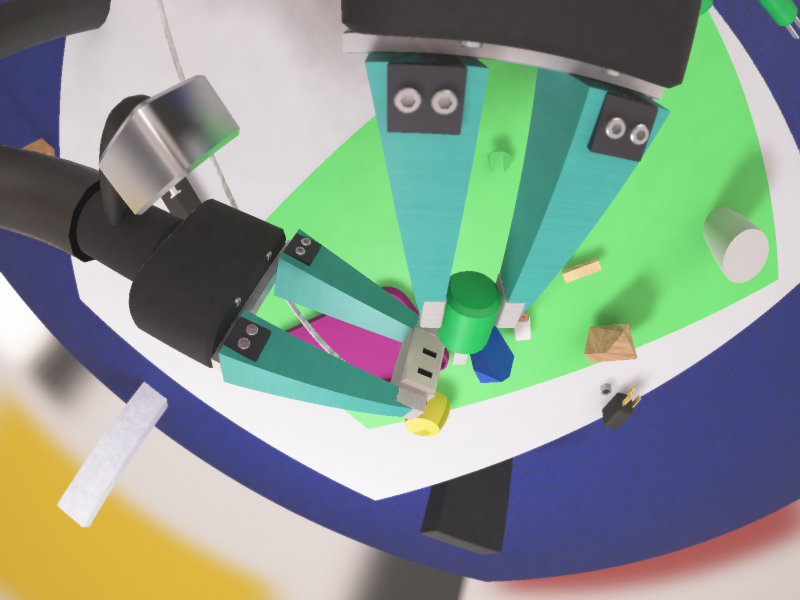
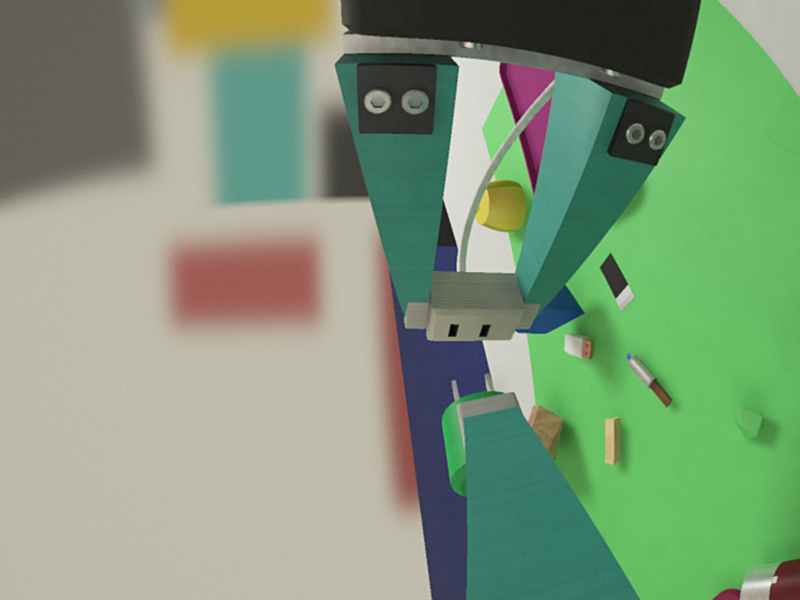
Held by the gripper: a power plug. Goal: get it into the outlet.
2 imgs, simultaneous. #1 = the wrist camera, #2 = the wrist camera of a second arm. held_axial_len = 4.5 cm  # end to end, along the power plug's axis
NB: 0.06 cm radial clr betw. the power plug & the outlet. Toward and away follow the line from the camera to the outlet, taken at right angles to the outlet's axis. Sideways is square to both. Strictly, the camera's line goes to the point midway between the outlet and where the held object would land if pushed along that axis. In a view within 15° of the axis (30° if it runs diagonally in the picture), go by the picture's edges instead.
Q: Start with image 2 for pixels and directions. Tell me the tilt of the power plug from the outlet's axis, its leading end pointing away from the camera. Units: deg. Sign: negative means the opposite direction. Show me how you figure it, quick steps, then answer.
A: If it were straight, the power plug would be seen about 63° from end-on
It's seen about 43° from end-on
Its back end leans 63 - 43 = 20° closer to the camera, so its leading end points farther from the camera
Answer: 20
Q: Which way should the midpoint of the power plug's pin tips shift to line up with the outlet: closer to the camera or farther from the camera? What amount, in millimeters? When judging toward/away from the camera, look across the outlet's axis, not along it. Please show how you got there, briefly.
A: Image 2: leading end at (470, 382), outlet at (469, 330)
Image 1: leading end at (456, 352), outlet at (427, 362)
Let g be the gap along the axis, d the offset away from image 2's camera, and s the offset to the right in image 2
s ≈ -2.1 mm
In image 2 it looks 19.5 mm out along the axis: 0.82 g + 0.58 d + 0.01 s = 19.5
In image 1 it looks 6.5 mm across the axis (down is positive): 0.73 d - 0.68 s = 6.5
Solving: g = 18.9 mm, d = 6.9 mm
Answer: 6.9 mm closer
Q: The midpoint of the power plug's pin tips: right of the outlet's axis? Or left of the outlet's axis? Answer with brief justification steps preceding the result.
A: Leading end at (470, 382), outlet at (469, 330)
Gap along the axis ≈ 19.0 mm
Pushed straight in, it lands at (465, 341)
Its miss has a component of 5.1 px left
Scale that way ≈ 2.5 px/mm
Offset = 5.1 / 2.5 = 2.0 mm
Answer: Left
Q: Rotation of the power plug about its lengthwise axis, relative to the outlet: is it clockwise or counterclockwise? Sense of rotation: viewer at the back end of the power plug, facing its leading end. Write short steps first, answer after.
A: Across its leading end, its midline runs from (452, 386) to (489, 378)
Matched to the outlet, that would run from (452, 383) to (488, 382)
So it's rolled about 14° counterclockwise
Answer: Counterclockwise
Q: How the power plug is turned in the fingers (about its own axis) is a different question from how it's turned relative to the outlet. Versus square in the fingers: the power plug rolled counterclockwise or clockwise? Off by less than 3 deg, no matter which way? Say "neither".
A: neither
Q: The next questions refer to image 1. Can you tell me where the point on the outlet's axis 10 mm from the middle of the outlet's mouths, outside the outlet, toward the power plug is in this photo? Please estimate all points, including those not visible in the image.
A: (436, 354)
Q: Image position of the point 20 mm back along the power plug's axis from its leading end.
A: (463, 327)
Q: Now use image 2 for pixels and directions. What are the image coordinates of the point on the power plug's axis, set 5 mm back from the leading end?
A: (473, 391)
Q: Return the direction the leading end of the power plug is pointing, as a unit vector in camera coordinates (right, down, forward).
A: [0.00, -0.46, 0.89]
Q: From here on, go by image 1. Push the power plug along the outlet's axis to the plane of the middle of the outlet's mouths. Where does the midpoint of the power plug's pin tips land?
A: (439, 368)
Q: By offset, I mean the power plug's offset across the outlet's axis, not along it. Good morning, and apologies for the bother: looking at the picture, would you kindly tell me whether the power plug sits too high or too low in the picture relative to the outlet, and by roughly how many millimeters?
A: Too low, by 6.4 mm
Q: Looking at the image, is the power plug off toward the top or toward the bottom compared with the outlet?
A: It's off toward the bottom of the image.
